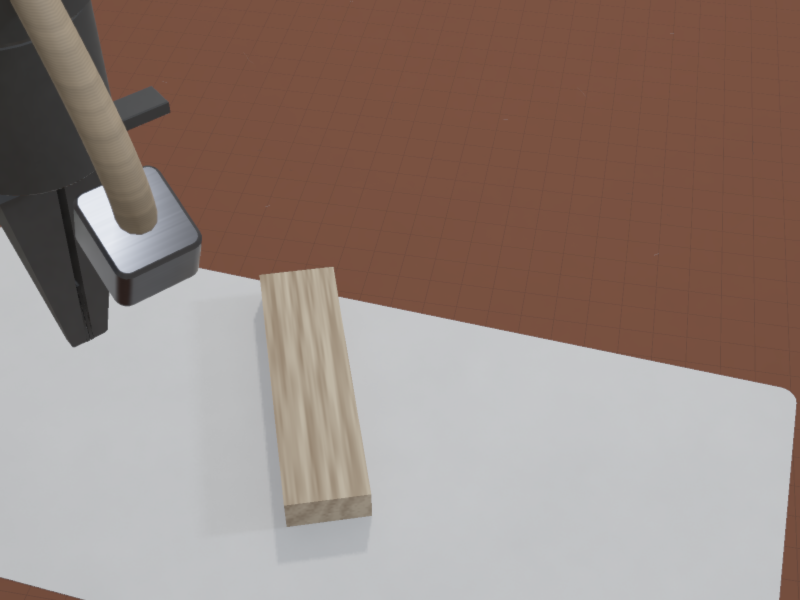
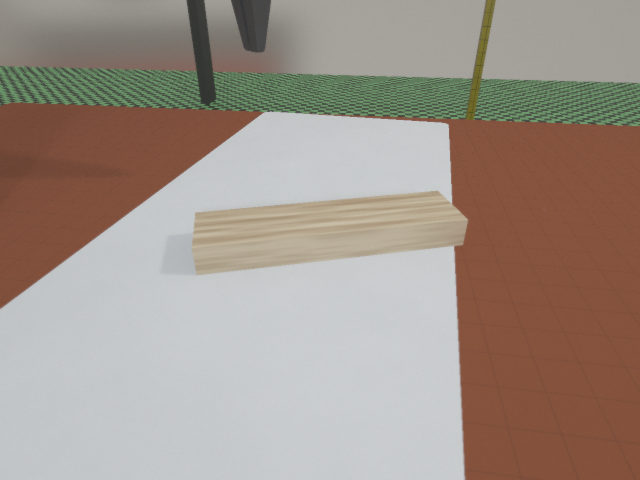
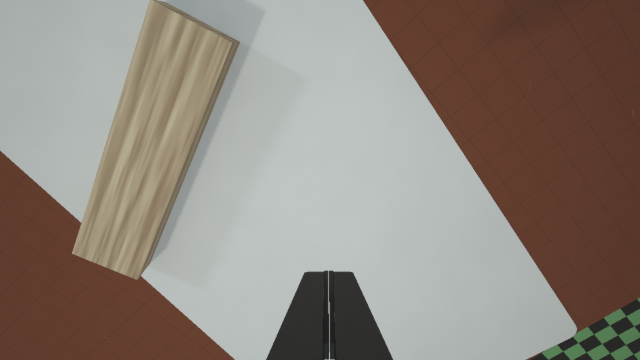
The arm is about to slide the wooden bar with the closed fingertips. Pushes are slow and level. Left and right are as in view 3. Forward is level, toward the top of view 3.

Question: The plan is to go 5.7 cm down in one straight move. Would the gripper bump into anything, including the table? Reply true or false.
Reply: false
